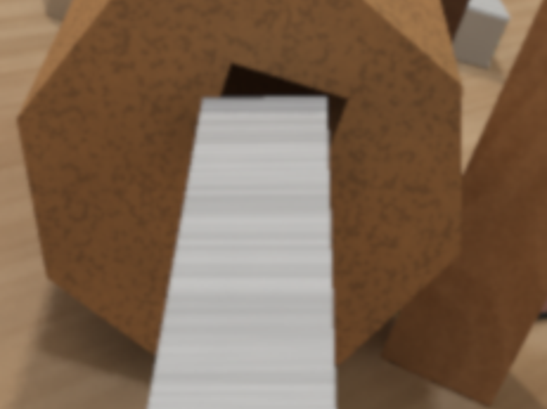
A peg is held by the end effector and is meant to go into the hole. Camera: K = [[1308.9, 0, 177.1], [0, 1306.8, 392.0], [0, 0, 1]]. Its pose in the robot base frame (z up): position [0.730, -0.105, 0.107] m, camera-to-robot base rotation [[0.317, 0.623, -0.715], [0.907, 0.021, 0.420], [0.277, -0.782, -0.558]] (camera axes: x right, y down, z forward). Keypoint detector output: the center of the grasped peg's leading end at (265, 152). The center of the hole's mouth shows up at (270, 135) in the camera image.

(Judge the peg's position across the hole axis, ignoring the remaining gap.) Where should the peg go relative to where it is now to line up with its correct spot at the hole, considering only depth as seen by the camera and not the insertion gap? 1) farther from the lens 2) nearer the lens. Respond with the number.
2

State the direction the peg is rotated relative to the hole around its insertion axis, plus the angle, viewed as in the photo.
counterclockwise, 19°

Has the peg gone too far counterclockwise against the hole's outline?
Yes

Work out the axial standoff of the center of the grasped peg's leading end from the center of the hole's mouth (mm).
3.4

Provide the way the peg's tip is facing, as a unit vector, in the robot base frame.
[-0.91, 0.41, 0.00]

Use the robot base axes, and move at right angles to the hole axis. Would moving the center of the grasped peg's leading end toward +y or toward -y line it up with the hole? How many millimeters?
0.3 mm +y

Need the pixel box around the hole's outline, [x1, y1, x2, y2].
[195, 62, 348, 204]

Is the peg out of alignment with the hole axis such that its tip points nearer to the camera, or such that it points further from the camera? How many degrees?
0°

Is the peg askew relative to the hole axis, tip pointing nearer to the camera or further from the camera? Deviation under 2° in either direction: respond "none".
none

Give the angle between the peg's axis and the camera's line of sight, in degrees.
24

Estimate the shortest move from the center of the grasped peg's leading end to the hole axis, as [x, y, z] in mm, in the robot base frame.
[0.1, 0.3, 0.9]

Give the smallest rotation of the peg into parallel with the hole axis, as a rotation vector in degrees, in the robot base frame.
[0, 0, 0]

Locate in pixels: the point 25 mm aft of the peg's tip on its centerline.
(258, 244)

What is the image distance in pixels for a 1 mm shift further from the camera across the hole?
7.3

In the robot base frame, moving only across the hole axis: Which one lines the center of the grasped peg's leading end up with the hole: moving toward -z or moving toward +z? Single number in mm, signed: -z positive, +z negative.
-0.9

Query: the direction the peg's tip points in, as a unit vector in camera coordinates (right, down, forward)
[0.08, -0.56, 0.82]

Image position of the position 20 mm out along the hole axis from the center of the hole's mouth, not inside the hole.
(266, 204)

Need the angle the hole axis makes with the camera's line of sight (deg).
23

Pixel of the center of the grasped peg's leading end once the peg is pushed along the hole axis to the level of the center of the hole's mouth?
(265, 141)
